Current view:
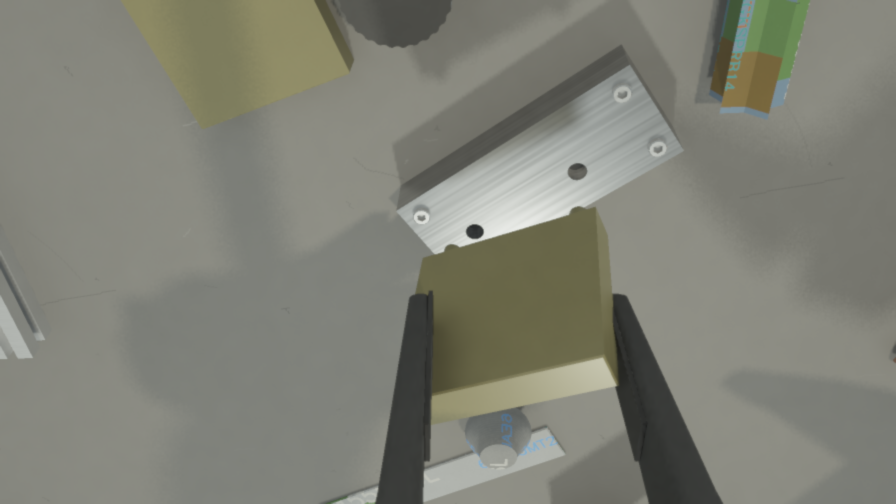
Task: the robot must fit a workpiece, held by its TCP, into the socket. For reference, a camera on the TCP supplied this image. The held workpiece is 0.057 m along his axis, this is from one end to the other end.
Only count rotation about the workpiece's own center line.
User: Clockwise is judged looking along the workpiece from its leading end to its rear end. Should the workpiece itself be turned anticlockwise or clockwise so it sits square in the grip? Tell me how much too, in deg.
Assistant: 25° anticlockwise
